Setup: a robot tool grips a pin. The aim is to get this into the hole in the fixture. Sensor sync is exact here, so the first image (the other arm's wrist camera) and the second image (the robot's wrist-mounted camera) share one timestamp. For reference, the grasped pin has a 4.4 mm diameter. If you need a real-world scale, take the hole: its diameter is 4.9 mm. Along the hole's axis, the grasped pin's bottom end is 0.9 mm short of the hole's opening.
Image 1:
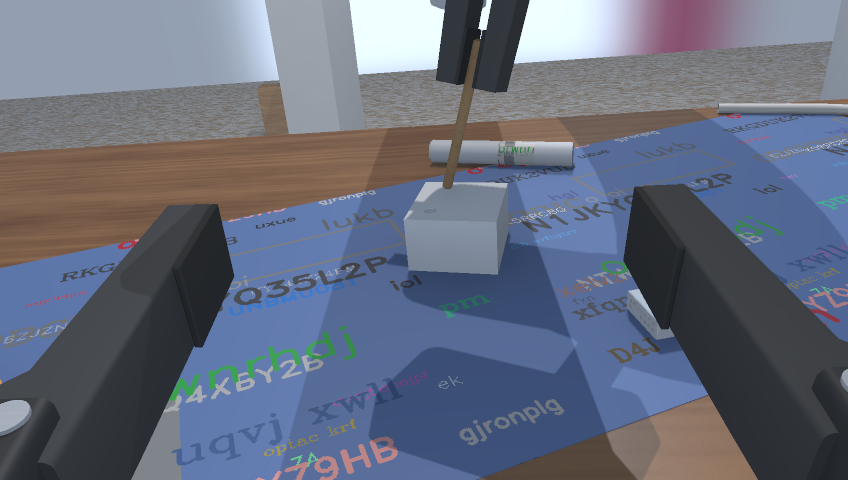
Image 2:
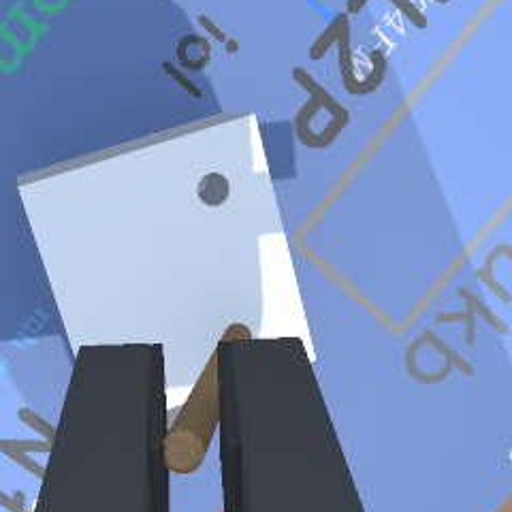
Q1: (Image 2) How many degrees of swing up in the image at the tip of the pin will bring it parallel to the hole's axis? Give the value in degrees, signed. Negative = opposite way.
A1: 3
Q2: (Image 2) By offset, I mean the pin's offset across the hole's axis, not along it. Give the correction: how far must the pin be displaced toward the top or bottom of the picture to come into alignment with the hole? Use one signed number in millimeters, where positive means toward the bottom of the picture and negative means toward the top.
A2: -22.8 mm
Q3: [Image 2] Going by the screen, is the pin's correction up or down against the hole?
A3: The correction is up on the screen.
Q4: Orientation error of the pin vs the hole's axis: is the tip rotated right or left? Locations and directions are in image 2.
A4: right
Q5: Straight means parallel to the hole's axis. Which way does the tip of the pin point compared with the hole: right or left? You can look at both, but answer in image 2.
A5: Right
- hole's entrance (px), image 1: (430,210)
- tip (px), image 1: (446,187)
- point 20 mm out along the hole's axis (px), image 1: (426,164)
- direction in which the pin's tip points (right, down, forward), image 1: [-0.16, 0.78, 0.60]
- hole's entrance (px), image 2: (213,189)
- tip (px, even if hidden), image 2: (238,335)
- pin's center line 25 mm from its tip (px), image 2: (222,367)
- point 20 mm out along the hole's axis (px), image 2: (242,201)
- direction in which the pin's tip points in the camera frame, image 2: [0.14, -0.25, 0.96]
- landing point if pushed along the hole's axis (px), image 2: (236,334)
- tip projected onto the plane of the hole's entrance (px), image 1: (447,189)
